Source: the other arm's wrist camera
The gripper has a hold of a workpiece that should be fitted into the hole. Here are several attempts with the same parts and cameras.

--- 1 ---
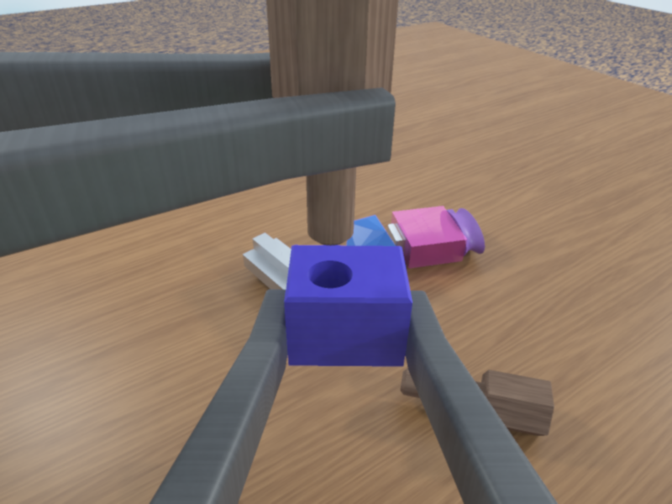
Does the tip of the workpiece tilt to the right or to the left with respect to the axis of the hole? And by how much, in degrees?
0°
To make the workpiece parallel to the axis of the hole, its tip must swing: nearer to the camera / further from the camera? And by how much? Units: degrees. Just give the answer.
0°
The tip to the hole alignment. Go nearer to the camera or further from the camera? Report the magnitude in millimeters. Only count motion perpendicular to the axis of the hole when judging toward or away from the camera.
0 mm
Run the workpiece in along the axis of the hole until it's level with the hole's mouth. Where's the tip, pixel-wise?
(330, 273)

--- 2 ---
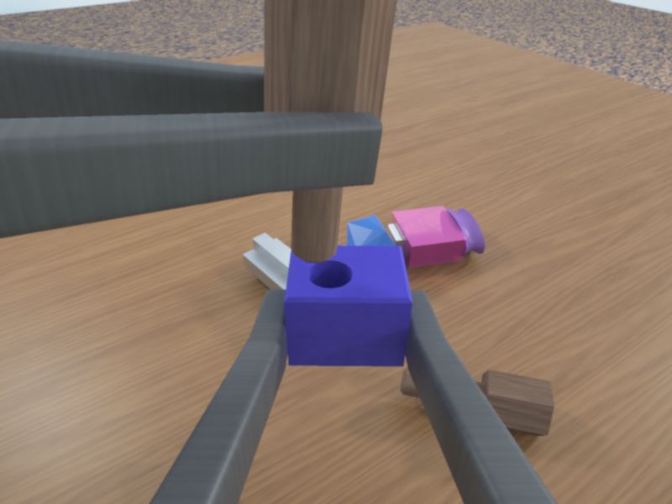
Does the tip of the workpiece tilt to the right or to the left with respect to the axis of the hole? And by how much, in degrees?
4° left
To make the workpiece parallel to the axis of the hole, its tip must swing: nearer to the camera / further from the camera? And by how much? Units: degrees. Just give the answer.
2° further
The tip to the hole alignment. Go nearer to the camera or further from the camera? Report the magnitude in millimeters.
3 mm further
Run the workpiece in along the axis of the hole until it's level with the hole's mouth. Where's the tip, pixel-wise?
(313, 279)

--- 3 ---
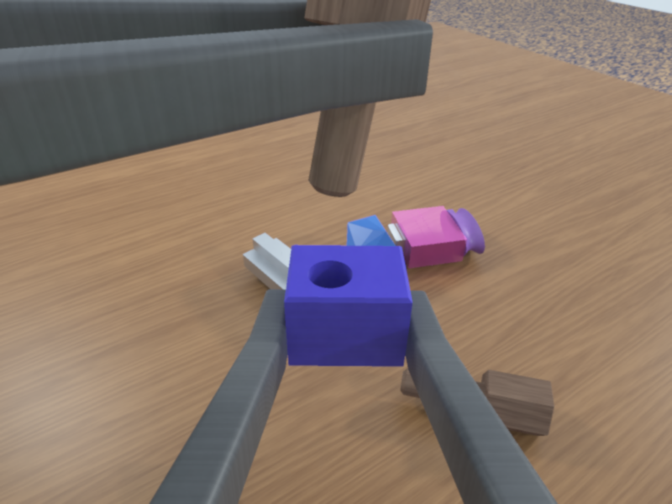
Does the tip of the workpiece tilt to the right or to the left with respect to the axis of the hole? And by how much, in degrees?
11° left
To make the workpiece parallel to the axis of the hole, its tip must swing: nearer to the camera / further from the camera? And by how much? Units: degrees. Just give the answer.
12° further
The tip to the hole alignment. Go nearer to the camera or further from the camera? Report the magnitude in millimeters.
0 mm
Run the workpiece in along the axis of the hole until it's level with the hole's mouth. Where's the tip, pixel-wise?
(330, 273)

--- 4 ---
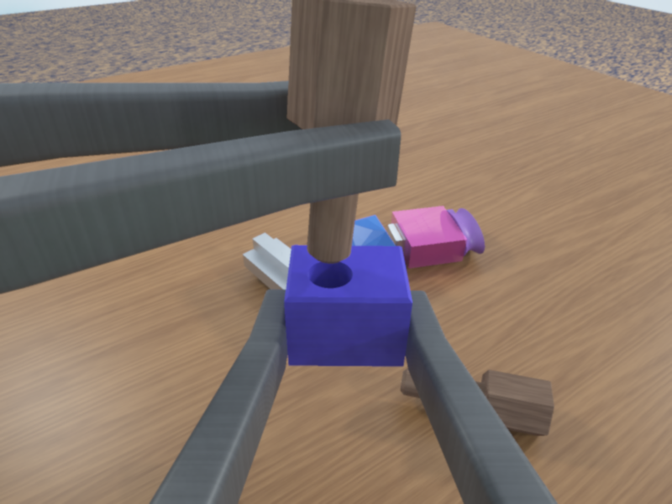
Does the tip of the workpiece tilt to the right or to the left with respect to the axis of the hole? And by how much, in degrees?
5° left
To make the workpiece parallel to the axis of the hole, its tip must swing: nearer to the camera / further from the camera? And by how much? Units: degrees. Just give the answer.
4° further
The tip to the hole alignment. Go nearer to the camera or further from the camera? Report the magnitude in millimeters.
2 mm nearer
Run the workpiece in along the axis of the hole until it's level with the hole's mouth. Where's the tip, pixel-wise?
(328, 270)

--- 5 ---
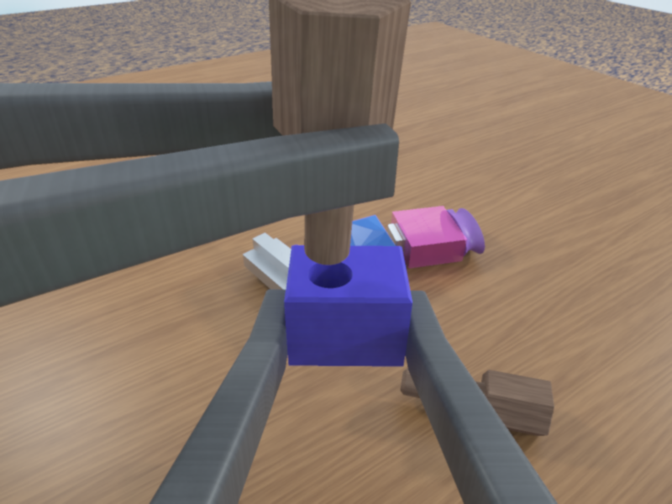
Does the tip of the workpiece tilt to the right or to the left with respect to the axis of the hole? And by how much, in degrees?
2° left
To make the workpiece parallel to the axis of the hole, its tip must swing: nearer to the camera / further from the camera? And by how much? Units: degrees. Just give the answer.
6° nearer
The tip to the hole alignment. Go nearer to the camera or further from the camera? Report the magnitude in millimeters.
1 mm further
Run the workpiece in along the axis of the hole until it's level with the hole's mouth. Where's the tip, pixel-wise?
(326, 276)

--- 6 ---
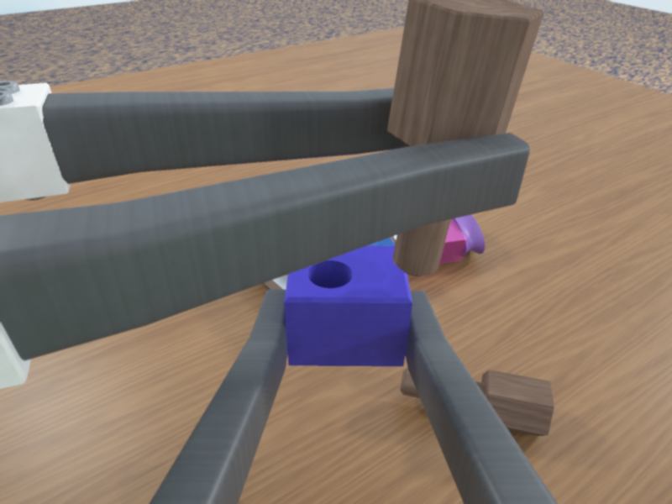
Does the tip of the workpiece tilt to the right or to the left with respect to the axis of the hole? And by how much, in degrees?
5° left
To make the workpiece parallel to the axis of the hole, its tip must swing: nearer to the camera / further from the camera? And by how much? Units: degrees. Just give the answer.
0°
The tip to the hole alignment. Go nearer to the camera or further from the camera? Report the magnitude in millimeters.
2 mm further
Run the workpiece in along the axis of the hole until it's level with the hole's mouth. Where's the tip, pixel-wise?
(411, 283)

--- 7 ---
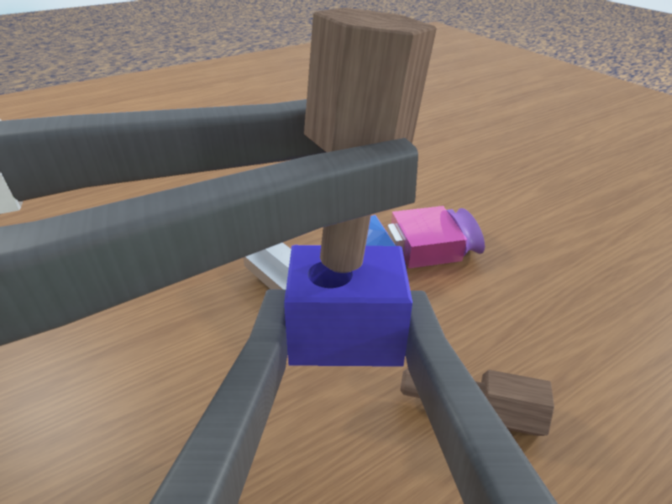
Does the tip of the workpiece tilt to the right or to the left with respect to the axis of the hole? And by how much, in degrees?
6° left
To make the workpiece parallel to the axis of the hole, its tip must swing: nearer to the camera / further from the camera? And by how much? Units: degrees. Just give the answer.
1° further
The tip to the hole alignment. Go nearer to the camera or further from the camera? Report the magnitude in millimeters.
3 mm nearer
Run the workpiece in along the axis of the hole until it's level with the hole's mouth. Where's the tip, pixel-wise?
(340, 268)

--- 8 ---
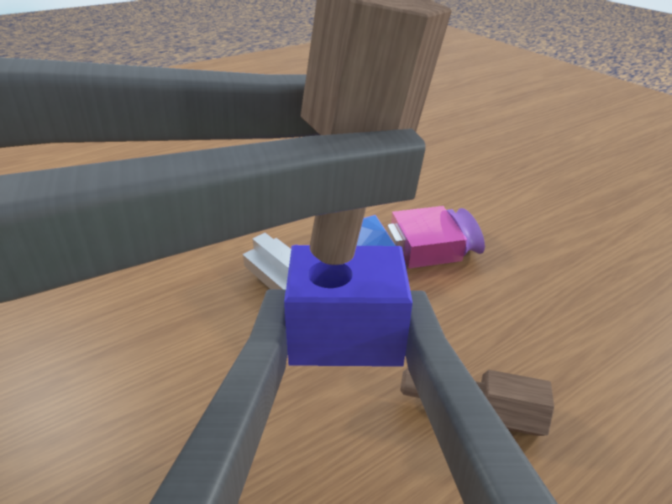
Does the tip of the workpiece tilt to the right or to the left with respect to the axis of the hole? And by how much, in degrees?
9° left
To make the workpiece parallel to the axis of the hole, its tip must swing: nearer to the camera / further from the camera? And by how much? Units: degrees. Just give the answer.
2° nearer
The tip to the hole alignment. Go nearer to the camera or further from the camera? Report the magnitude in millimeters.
2 mm further
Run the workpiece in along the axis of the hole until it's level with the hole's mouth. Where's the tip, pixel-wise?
(330, 277)
